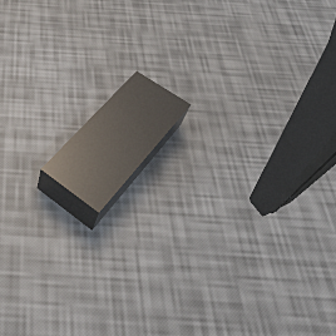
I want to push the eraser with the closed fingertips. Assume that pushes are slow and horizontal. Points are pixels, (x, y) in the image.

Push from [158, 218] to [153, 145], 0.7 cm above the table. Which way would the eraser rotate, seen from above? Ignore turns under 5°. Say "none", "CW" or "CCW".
CCW
